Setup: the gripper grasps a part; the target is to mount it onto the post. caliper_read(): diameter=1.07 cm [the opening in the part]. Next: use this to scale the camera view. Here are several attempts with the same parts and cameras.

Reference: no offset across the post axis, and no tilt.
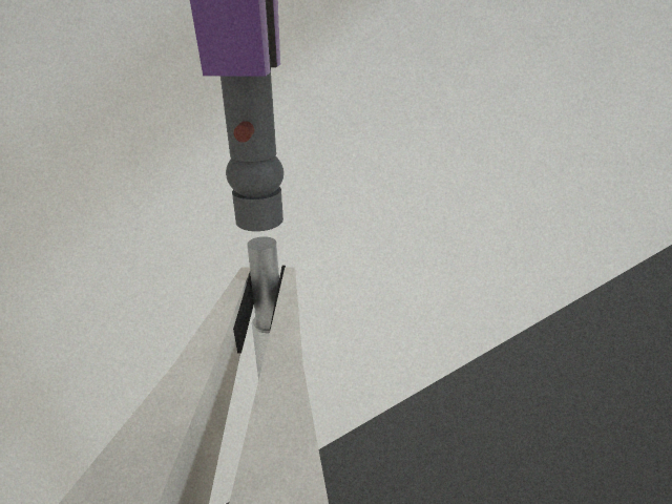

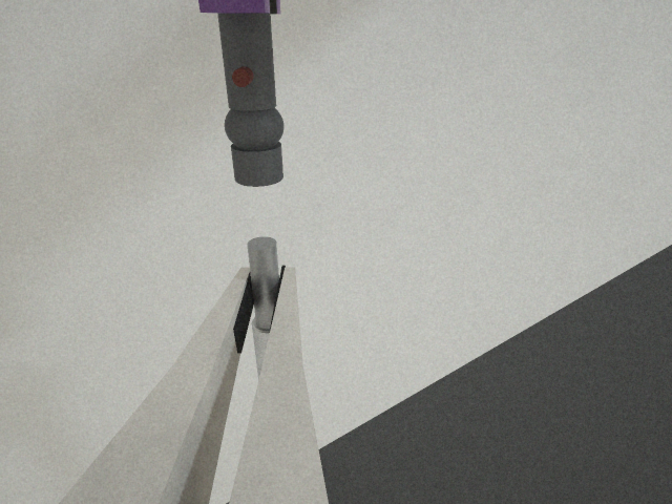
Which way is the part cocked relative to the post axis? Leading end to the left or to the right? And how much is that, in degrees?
0.0°

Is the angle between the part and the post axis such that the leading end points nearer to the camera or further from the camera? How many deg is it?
0.0°
